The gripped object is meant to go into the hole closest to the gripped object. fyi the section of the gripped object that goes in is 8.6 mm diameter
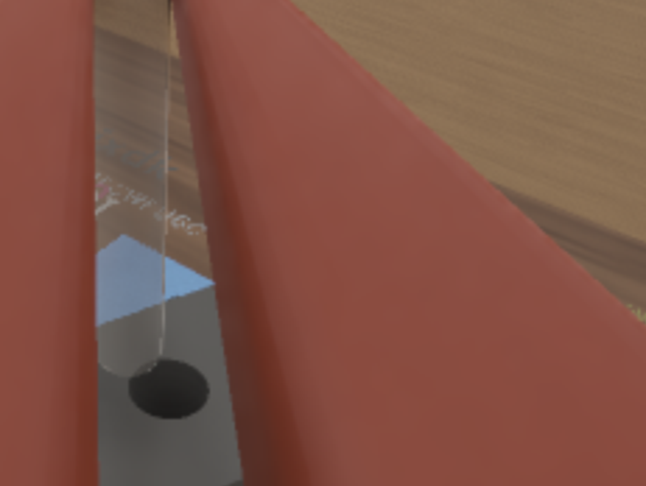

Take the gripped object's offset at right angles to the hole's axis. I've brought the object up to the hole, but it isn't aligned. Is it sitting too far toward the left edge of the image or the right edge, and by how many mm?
The left edge, 5.1 mm

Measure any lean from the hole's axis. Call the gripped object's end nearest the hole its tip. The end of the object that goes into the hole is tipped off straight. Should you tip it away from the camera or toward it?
toward

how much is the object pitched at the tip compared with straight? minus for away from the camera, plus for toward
-4°

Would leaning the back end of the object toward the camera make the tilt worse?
Yes
